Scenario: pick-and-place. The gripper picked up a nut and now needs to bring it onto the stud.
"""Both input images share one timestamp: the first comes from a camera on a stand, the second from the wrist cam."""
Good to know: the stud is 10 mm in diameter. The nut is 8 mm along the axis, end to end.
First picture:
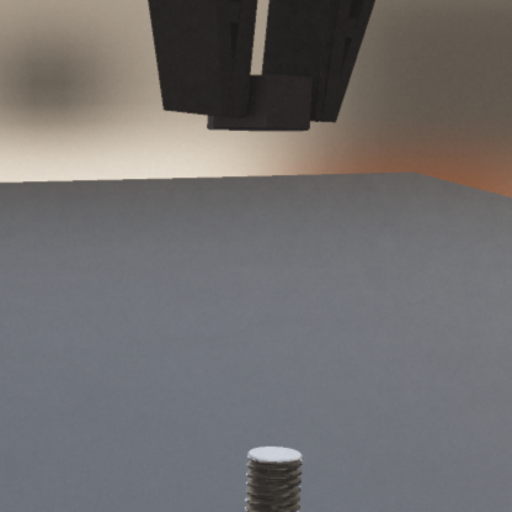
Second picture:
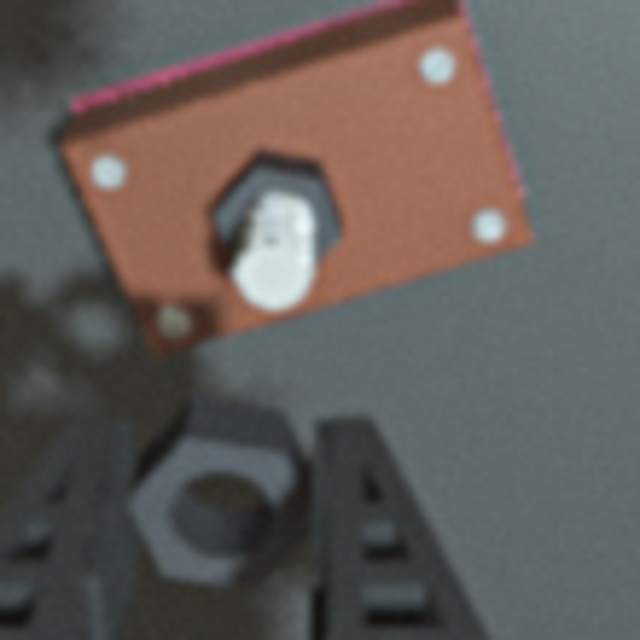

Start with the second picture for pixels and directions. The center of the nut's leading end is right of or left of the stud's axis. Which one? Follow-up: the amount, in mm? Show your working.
Leading end at (228, 468), stud at (273, 277)
Gap along the axis ≈ 55.4 mm
Pushed straight on, it lands at (255, 244)
Its miss has a component of 21.3 px left
Scale that way ≈ 7.56 px/mm
Offset = 21.3 / 7.56 = 2.8 mm
Answer: 2.8 mm left
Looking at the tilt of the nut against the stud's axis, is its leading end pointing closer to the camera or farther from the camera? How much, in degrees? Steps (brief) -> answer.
If it were straight, the nut would be seen about 33° from end-on
It's seen about 33° from end-on
Its tail end leans 33 - 33 = 0°
Answer: 0°
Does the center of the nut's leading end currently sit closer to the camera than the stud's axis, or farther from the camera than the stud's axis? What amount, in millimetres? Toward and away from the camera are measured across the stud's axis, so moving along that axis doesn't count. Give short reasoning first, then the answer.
The second picture: leading end at (228, 468), stud at (273, 277)
The first picture: leading end at (257, 130), stud at (274, 453)
Let g be the gap along the axis, d the offset away from the second picture's camera, and s the offset to the right in the second picture
s ≈ -2.8 mm
In the second picture it looks 19.8 mm out along the axis: 0.43 g + 0.9 d + 0.01 s = 19.8
In the first picture it looks 54.0 mm out along the axis: 0.97 g - 0.18 d + 0.17 s = 54.0
Solving: g = 55.3 mm, d = -4.4 mm
Answer: 4.4 mm closer
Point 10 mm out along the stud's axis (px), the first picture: (277, 397)
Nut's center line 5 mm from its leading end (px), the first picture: (258, 99)
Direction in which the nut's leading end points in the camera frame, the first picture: [-0.02, 0.98, 0.20]
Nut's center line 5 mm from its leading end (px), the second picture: (224, 496)
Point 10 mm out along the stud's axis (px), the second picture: (270, 310)
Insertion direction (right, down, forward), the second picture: [0.00, -0.47, 0.88]
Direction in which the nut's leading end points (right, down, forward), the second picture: [0.00, -0.47, 0.88]
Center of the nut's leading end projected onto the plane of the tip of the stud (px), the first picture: (245, 449)
